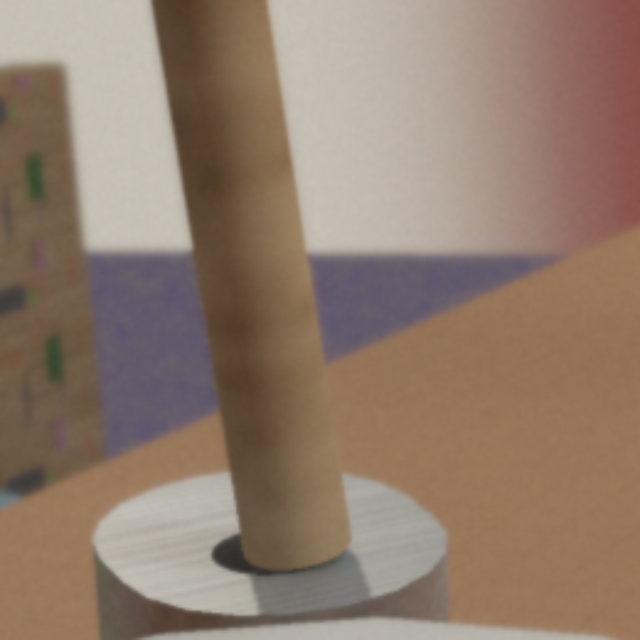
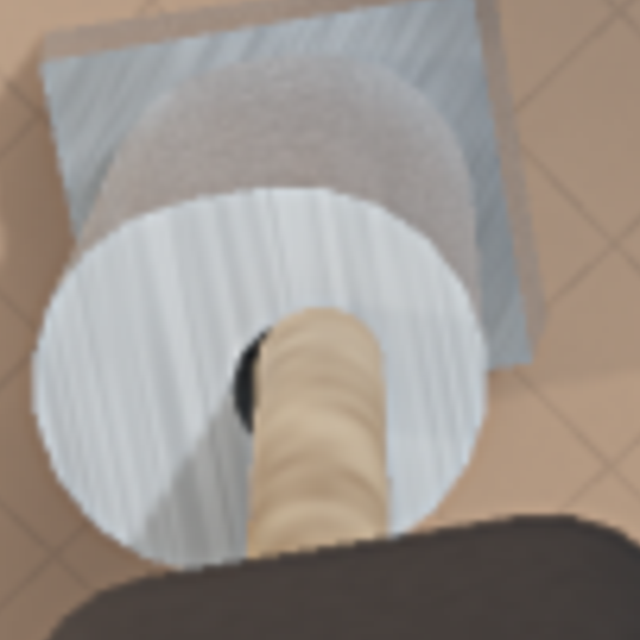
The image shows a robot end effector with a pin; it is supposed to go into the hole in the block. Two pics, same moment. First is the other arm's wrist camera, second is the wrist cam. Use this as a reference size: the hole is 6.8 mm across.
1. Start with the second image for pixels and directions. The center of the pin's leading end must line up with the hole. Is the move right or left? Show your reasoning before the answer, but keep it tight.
Tip at (321, 366), hole at (304, 389)
Gap along the axis ≈ 0.5 mm
Pushed straight in, it lands at (321, 364)
Its miss has a component of 17.5 px right
Scale that way ≈ 21.36 px/mm
Offset = 17.5 / 21.36 = 0.8 mm
Answer: left
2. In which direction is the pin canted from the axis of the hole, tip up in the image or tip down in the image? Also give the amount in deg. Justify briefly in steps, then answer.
Tip at (321, 366)
20 mm back along its center line: (319, 519)
If it were straight, that would be at (310, 470)
The difference has a component of 49.8 px down in the image
At about 22.97 px/mm, that's 49.8 / 22.97 = 2.2 mm
Its rear end leans asin(2.2 / 20) = 6° that way, so its tip points up in the image
Answer: up, 6°
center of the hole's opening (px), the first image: (273, 550)
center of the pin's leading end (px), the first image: (297, 544)
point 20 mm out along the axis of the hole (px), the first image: (254, 193)
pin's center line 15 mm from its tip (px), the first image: (255, 284)
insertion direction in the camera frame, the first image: [0.04, 0.97, 0.22]
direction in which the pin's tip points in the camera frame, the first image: [0.14, 0.95, 0.26]
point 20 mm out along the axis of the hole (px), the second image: (291, 495)
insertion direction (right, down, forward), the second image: [-0.01, -0.34, 0.94]
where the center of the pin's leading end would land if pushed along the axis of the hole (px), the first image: (298, 553)
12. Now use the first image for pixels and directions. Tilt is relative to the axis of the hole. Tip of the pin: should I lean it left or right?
Left.
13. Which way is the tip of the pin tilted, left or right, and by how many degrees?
Right, 6 degrees
